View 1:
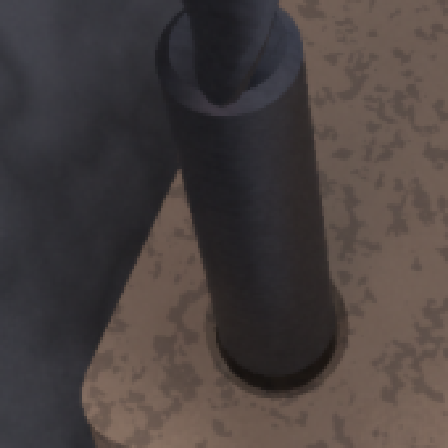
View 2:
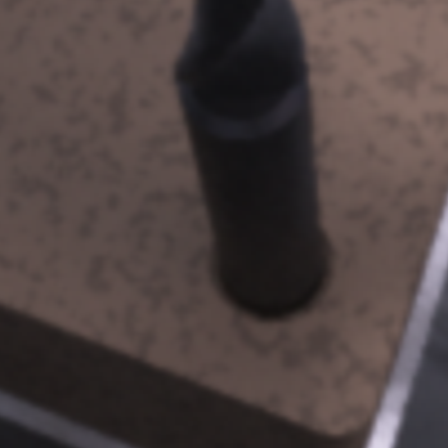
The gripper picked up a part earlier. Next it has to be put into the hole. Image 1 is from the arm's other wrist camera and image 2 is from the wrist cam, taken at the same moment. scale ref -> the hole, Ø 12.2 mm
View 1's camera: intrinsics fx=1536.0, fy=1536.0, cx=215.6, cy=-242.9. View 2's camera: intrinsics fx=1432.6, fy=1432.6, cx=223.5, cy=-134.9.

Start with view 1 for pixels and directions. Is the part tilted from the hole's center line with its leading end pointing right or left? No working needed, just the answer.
Right

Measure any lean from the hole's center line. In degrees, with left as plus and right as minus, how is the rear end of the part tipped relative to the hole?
+3°
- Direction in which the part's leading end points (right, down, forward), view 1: [0.11, 0.72, 0.69]

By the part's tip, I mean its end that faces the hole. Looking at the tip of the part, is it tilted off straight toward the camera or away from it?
Toward
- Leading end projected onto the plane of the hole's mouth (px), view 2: (272, 261)
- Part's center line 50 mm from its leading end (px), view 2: (238, 51)
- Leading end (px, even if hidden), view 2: (272, 259)
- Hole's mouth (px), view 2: (271, 261)
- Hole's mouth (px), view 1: (276, 324)
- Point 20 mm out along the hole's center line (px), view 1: (272, 238)
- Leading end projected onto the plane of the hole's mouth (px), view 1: (276, 325)
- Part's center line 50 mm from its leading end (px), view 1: (222, 16)

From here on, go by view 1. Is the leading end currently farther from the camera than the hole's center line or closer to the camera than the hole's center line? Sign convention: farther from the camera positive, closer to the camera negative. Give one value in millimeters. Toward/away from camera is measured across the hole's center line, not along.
-0.1
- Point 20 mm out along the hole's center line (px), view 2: (276, 181)
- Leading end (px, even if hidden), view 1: (276, 323)
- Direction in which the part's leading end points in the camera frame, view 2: [0.08, 0.57, 0.82]
